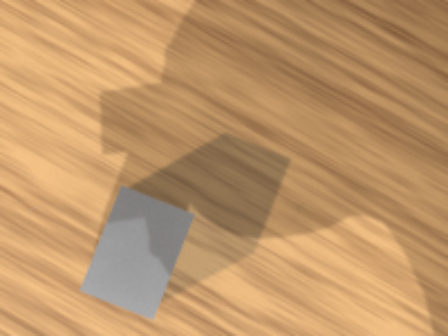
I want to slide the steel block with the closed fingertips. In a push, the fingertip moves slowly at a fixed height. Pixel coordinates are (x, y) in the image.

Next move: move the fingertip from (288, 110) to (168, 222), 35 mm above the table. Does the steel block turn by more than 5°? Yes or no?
No
